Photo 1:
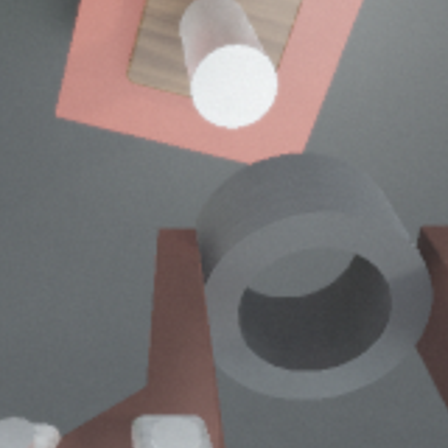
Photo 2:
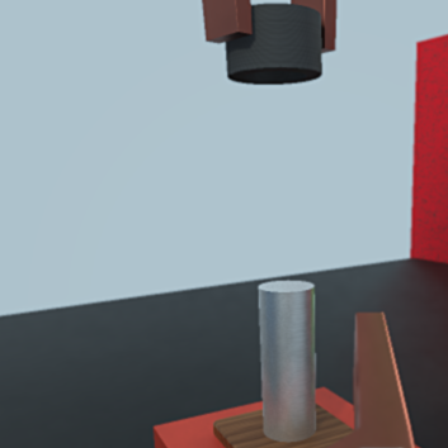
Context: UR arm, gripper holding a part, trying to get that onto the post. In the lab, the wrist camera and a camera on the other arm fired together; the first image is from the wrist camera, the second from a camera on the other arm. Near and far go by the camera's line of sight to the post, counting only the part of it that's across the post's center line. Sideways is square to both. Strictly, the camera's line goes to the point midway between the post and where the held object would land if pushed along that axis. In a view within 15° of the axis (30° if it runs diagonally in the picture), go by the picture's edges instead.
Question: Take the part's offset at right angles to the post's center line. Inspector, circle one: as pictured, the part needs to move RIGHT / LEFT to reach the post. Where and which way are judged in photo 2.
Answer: Right

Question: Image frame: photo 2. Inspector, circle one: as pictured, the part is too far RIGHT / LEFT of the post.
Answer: Left

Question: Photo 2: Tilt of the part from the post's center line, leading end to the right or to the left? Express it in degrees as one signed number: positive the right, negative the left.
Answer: +1
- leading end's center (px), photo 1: (291, 243)
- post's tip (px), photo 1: (234, 87)
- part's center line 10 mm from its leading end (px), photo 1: (302, 277)
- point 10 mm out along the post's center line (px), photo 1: (238, 100)
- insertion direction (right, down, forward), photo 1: [0.01, -0.47, 0.88]
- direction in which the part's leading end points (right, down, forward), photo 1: [0.01, -0.49, 0.87]
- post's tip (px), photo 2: (286, 286)
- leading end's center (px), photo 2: (274, 77)
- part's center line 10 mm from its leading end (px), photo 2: (273, 45)
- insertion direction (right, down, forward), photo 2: [0.01, 0.97, 0.24]
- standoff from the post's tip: 0.0733 m
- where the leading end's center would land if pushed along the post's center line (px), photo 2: (280, 285)
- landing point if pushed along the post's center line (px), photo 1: (239, 94)

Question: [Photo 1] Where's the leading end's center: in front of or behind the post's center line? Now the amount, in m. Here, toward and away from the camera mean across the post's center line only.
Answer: behind, 0.0023 m
